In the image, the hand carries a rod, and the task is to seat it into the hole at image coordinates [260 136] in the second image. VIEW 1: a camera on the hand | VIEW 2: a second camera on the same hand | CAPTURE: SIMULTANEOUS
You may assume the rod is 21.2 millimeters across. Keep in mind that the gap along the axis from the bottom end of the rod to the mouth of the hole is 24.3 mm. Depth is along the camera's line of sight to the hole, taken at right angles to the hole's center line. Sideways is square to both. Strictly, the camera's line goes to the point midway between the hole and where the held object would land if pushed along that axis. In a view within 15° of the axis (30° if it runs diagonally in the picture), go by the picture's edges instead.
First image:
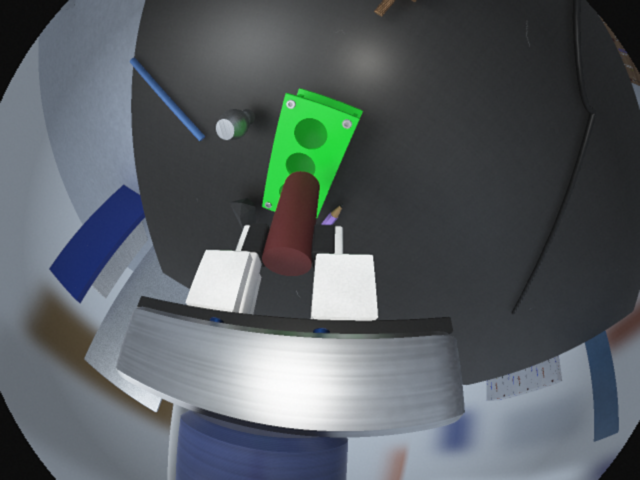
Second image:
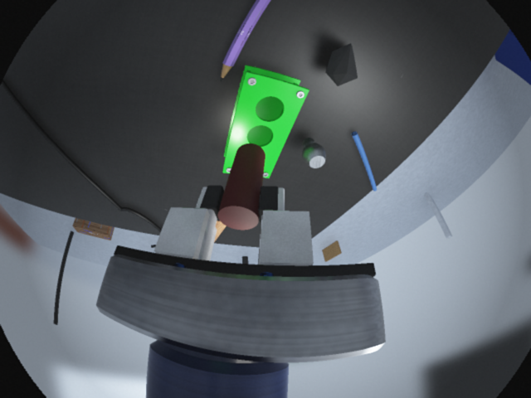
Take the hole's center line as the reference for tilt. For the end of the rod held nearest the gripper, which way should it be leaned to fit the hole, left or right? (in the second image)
right

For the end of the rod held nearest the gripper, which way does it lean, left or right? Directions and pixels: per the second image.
left

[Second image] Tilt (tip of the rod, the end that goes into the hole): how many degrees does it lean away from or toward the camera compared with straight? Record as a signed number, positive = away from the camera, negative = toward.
4°

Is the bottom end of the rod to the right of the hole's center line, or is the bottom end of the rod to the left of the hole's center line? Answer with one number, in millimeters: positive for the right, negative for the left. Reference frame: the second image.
-9.0

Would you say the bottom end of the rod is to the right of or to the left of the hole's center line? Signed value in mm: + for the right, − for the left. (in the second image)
-9.0

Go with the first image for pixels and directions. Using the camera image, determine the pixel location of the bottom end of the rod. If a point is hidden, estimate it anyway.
[302, 186]

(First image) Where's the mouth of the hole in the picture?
[300, 166]

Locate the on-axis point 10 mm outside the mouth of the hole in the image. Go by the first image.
[295, 173]

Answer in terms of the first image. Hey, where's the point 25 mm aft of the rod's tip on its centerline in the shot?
[295, 215]

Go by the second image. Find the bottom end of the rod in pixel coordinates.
[250, 155]

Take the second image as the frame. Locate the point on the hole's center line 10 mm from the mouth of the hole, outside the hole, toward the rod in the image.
[261, 143]

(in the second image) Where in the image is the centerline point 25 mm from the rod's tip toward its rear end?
[245, 179]

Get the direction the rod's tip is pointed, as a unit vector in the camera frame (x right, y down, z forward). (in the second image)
[0.04, -0.77, 0.63]

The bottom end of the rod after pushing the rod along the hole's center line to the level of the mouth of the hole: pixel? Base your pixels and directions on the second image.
[249, 137]

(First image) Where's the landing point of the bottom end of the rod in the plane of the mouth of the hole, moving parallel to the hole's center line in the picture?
[313, 168]
